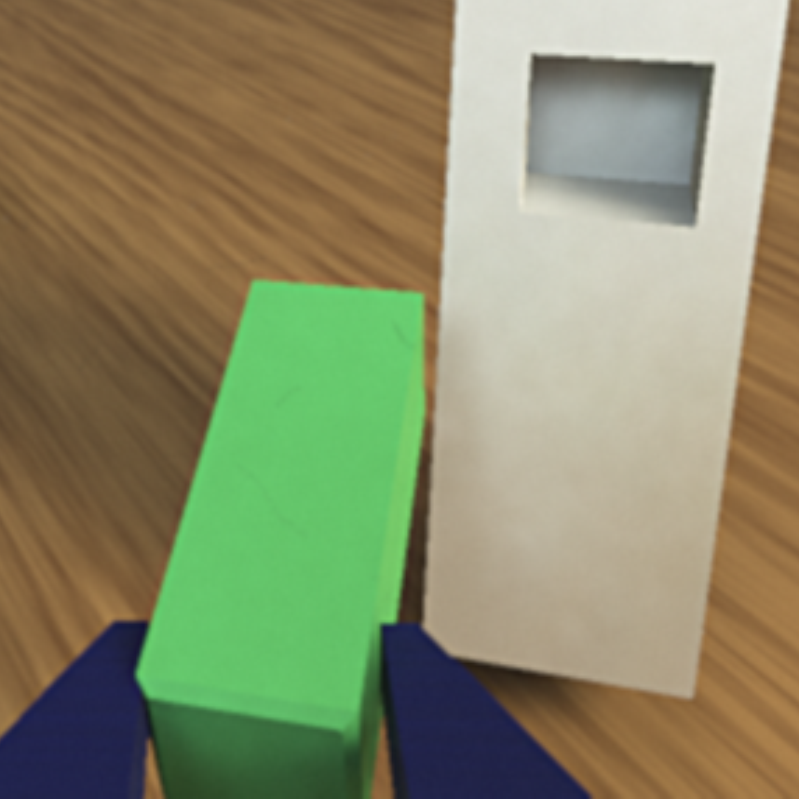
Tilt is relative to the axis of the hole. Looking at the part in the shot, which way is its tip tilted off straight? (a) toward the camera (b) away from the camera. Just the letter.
a
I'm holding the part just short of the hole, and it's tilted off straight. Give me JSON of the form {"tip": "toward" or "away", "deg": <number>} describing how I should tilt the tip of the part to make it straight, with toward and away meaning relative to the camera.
{"tip": "away", "deg": 16}
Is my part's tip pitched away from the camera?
No.
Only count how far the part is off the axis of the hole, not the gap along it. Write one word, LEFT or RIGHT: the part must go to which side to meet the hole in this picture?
RIGHT
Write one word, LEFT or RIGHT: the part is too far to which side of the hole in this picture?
LEFT
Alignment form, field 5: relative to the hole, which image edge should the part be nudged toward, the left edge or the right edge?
Right edge
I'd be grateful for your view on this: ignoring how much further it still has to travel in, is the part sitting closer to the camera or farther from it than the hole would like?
farther
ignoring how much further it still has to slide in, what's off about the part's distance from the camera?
it's too far
